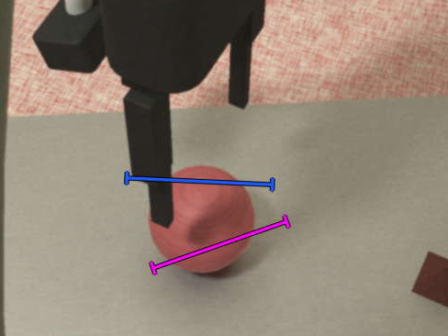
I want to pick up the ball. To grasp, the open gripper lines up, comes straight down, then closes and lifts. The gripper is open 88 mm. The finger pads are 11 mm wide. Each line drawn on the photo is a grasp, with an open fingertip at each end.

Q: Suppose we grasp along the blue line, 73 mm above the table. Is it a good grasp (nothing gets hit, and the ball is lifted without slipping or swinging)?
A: No.
